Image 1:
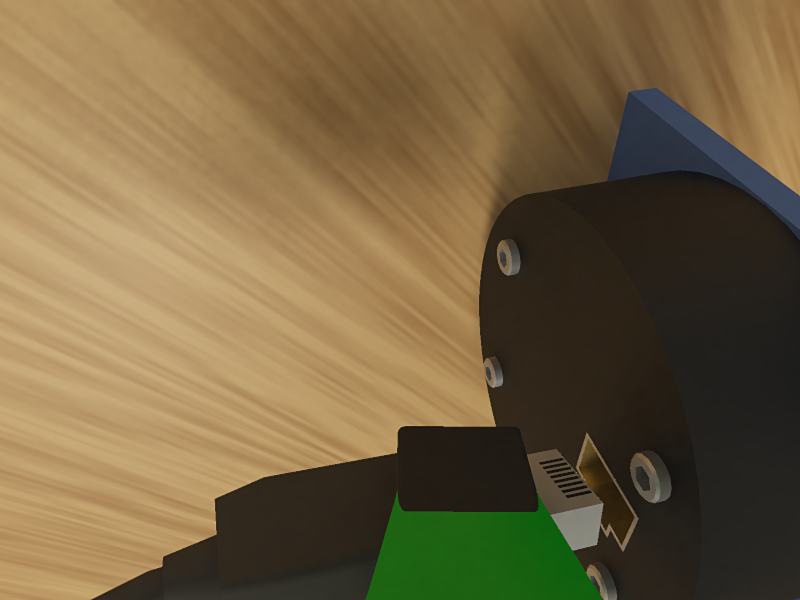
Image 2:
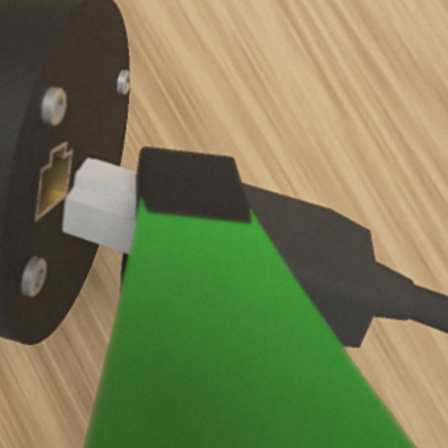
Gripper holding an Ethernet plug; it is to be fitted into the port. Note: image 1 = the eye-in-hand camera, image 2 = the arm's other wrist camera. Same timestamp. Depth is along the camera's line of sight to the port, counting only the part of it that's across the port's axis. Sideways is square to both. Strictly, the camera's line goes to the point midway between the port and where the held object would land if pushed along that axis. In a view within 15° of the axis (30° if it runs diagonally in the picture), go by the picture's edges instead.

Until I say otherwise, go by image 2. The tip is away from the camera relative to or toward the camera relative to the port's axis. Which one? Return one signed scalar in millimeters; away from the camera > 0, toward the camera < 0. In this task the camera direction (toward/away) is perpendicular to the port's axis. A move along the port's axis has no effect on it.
0.4

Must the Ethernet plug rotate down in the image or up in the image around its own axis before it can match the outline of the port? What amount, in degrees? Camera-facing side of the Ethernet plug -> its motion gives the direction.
18° up

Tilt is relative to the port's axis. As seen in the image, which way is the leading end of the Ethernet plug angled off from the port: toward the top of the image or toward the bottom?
top

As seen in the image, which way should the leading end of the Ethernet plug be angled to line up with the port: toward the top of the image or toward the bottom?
bottom
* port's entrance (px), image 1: (604, 490)
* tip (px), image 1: (577, 494)
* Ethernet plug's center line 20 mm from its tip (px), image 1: (434, 525)
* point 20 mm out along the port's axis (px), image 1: (464, 528)
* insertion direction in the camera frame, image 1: [0.96, -0.19, 0.20]
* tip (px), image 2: (77, 193)
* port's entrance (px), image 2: (54, 183)
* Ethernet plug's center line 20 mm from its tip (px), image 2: (194, 230)
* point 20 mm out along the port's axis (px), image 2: (171, 207)
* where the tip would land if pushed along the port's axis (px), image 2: (54, 188)
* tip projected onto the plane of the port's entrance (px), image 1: (605, 486)
